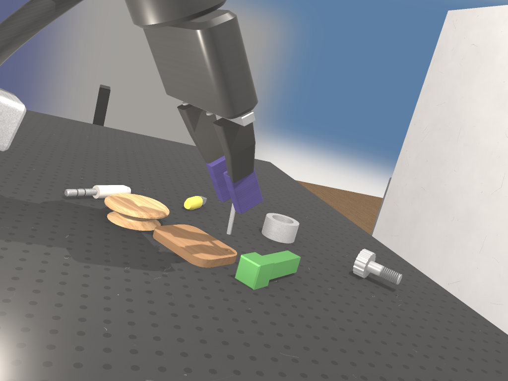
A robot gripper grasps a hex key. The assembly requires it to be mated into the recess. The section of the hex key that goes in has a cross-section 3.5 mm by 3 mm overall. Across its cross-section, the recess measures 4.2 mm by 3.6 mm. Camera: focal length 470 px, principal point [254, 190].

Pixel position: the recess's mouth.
[227, 250]
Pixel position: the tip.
[228, 234]
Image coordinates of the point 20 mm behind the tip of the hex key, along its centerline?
[233, 209]
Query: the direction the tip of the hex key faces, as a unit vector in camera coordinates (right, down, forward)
[-0.19, 0.97, 0.16]
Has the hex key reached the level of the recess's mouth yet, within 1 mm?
No
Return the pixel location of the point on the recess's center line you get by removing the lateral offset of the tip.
[232, 233]
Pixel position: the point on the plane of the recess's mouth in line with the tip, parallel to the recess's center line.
[224, 250]
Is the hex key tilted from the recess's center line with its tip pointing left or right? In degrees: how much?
Right, 4.2°
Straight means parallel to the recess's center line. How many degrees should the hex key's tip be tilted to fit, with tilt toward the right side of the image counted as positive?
-4.2°
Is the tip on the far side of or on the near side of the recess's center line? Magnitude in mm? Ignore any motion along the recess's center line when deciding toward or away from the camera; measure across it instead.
Can't tell exactly from this view: probably between 11.0 mm to the near side and 1.0 mm to the near side. A closer look or another angle would help.
